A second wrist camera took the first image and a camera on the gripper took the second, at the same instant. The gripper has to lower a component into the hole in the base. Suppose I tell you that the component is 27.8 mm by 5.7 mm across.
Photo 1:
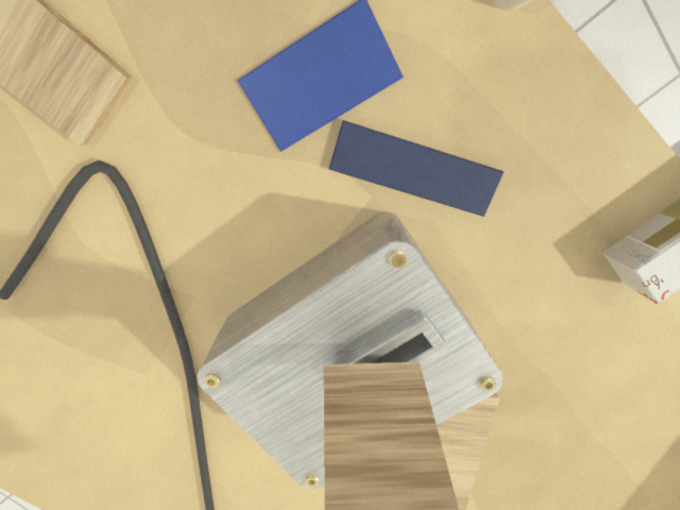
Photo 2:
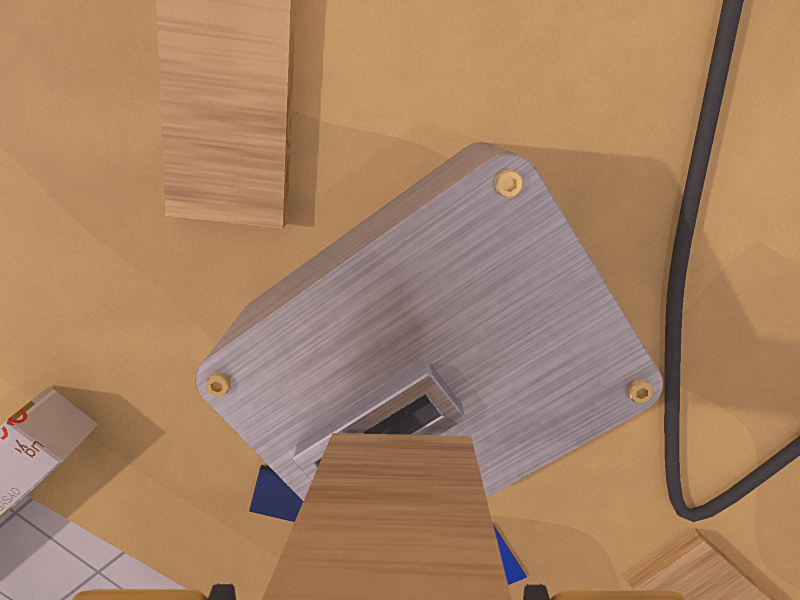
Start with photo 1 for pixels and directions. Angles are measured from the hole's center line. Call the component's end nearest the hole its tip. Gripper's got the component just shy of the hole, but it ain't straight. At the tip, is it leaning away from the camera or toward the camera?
Toward
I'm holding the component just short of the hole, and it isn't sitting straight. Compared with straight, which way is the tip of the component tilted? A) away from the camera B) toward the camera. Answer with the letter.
B
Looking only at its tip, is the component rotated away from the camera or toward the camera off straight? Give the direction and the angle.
Toward the camera, 12.6°
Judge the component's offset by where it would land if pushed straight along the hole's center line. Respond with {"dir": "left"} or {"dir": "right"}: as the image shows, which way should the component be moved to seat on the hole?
{"dir": "right"}
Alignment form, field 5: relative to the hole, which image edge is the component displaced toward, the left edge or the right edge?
Left edge
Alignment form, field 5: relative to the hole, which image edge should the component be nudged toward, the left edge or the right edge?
Right edge
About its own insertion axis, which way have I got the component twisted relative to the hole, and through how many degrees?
Clockwise, through 35.8 degrees.
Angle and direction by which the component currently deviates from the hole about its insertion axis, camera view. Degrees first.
35.8° clockwise
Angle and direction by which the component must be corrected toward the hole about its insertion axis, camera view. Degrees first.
35.8° counterclockwise
